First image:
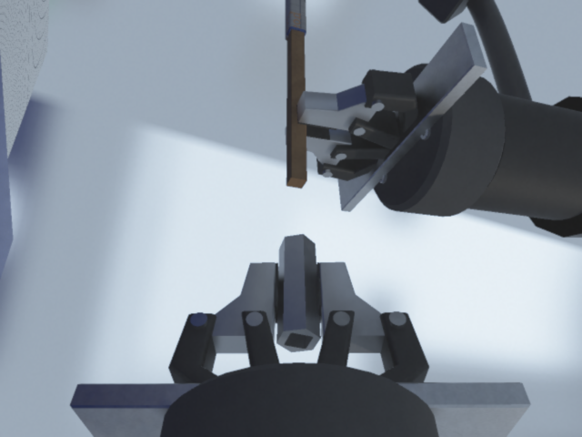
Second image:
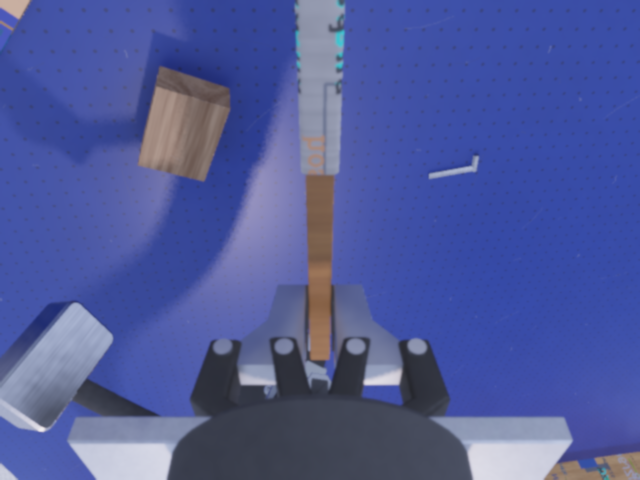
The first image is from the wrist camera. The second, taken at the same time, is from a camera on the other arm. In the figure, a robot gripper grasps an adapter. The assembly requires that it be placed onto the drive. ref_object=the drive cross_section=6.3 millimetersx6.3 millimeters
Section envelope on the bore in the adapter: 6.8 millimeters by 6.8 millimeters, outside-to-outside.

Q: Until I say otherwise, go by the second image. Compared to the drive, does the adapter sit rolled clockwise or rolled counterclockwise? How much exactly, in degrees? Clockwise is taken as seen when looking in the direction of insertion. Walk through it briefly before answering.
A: Across its leading end, its midline runs from (304, 385) to (334, 390)
Matched to the drive, that would run from (304, 385) to (334, 390)
So it's rolled about 0°
Answer: 0°

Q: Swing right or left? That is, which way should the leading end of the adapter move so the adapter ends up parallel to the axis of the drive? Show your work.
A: Leading end at (319, 387)
10 mm back along its center line: (311, 397)
If it were straight, that would be at (319, 400)
The difference has a component of 8.6 px left
At about 2.61 px/mm, that's 8.6 / 2.61 = 3.3 mm
Its tail end leans asin(3.3 / 10) = 19° that way, so its leading end points right
Answer: left

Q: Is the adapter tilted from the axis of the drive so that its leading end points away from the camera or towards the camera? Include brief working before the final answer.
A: Leading end at (319, 387)
10 mm back along its center line: (311, 397)
If it were straight, that would be at (319, 400)
The difference has a component of 2.7 px away from the camera
At about 2.45 px/mm, that's 2.7 / 2.45 = 1.1 mm
Its tail end leans asin(1.1 / 10) = 6° that way, so its leading end points towards the camera
Answer: towards
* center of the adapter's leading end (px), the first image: (297, 245)
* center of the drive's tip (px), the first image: (296, 183)
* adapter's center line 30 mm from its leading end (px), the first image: (298, 319)
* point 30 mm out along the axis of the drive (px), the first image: (297, 259)
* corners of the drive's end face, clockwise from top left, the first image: (291, 177), (307, 180), (301, 188), (285, 186)
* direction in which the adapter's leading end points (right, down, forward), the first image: [0.00, -0.68, 0.74]
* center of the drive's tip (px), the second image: (319, 351)
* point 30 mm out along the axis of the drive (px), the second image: (319, 394)
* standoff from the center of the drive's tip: 25.1 mm
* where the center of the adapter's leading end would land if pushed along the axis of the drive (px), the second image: (319, 351)
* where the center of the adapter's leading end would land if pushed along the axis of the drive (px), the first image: (296, 183)
